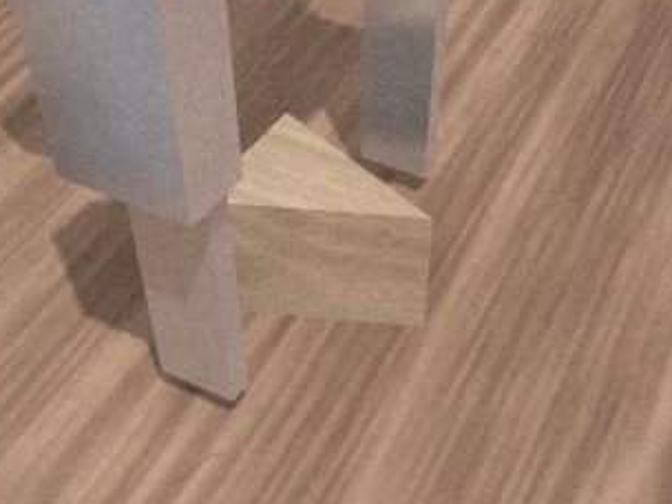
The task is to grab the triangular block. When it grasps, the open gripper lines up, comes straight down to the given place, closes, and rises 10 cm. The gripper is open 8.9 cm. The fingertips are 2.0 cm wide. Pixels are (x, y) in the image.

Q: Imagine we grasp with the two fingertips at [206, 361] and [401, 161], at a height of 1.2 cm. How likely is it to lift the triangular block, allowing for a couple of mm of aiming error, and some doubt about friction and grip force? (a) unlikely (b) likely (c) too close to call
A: b
